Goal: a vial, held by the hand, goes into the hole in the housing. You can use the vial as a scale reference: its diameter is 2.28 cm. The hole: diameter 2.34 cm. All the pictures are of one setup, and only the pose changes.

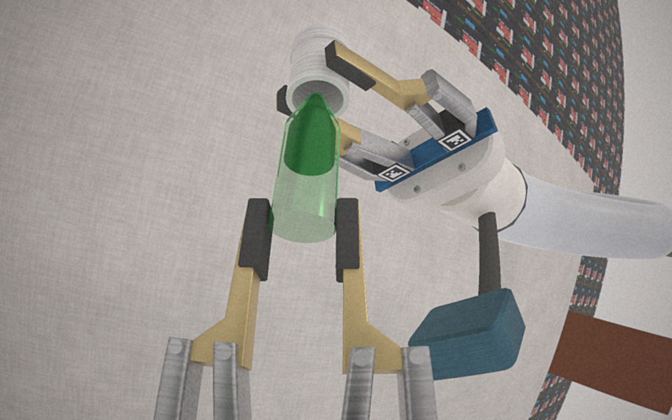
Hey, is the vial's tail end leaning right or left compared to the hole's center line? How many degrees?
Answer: left, 1.5°
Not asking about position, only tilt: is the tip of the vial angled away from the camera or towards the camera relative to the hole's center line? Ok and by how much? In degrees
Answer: towards, 0.3°
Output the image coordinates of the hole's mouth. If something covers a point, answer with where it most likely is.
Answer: [317, 100]
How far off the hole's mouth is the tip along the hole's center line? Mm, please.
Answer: 0.2 mm

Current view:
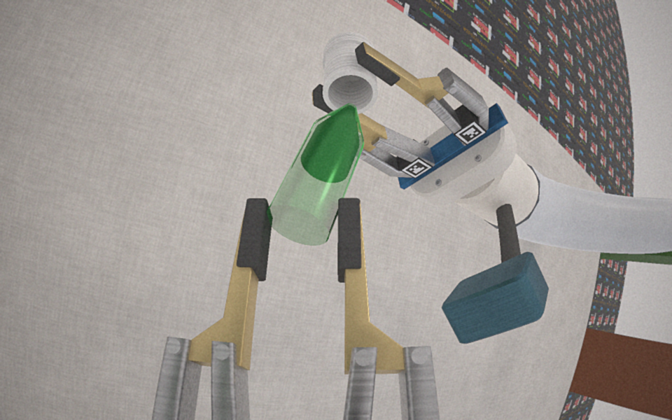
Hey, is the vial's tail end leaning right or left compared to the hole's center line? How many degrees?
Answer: left, 16.7°
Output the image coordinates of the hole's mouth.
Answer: [350, 93]
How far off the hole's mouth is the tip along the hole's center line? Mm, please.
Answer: 24.8 mm

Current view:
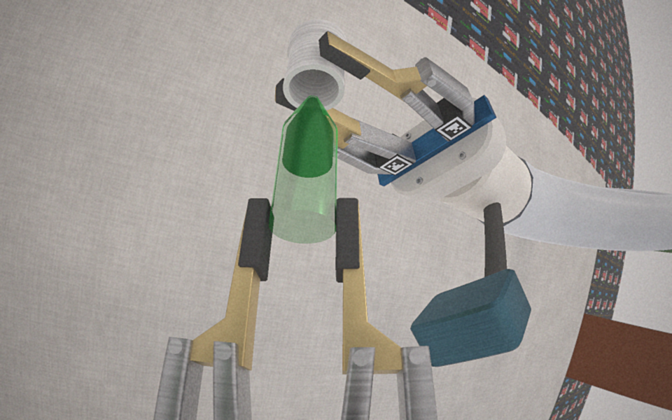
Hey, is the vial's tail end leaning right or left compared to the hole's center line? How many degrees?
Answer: 0.0°
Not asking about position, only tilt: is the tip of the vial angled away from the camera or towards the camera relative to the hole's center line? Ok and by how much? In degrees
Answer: 0.0°
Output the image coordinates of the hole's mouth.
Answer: [313, 89]
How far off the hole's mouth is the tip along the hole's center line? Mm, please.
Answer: 7.7 mm

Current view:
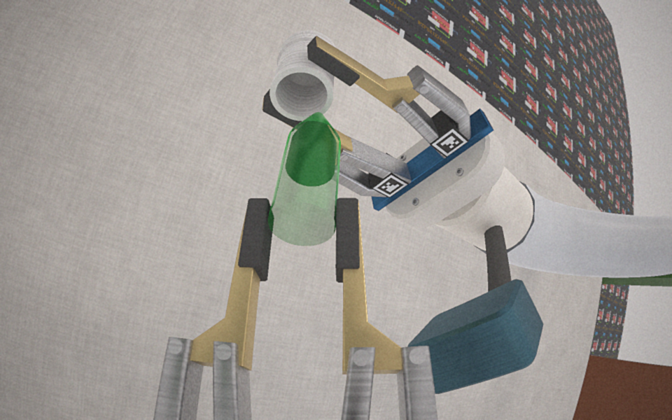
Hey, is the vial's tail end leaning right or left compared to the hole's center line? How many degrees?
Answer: left, 2.0°
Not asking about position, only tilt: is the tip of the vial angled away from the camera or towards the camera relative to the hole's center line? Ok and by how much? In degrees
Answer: away, 1.2°
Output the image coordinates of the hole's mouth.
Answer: [301, 95]
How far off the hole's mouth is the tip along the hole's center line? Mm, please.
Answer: 0.3 mm
